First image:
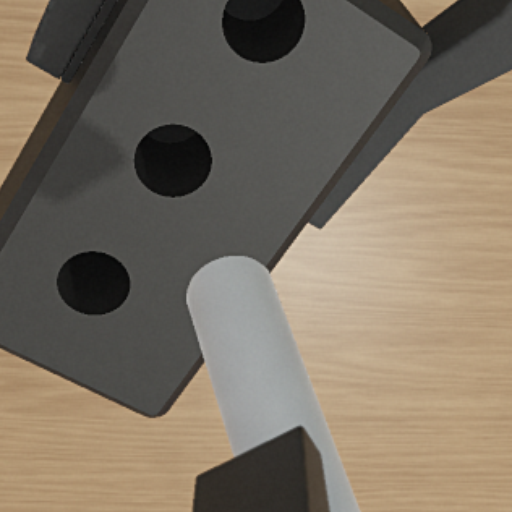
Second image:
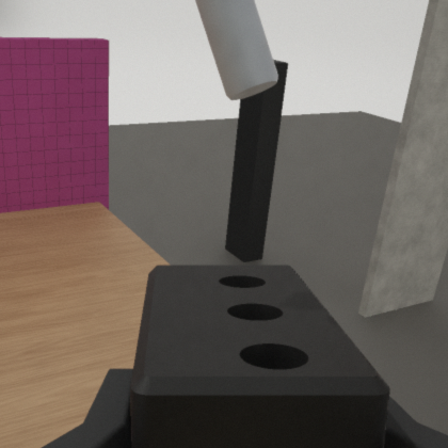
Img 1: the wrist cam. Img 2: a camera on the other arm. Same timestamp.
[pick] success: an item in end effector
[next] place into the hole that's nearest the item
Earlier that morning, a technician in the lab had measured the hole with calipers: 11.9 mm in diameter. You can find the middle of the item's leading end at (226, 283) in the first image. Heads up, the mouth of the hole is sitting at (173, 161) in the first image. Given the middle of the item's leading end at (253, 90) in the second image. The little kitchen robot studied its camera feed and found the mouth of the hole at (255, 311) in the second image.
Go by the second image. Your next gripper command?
Tilt the item's tail end 20° right and 7° toward the camera, pivoting on its tip. Move the item 1.9 mm right and 6.1 mm away from the camera. Then slide it straight in.
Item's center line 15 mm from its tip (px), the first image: (261, 385)
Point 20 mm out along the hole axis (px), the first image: (176, 218)
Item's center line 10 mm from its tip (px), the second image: (236, 37)
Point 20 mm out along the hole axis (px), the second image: (258, 219)
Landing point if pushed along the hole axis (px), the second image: (245, 320)
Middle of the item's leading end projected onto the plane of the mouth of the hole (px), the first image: (208, 139)
